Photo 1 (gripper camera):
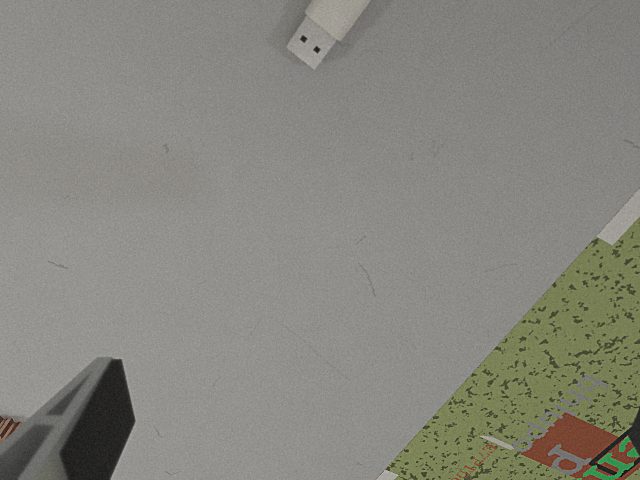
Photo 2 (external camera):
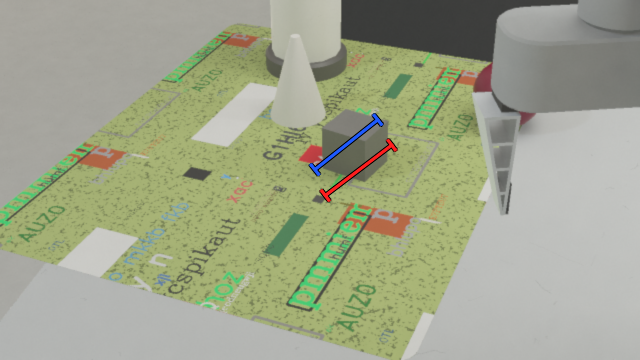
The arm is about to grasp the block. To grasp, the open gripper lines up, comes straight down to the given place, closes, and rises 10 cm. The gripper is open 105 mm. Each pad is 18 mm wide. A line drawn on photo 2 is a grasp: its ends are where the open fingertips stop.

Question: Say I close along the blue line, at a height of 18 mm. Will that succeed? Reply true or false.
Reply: true
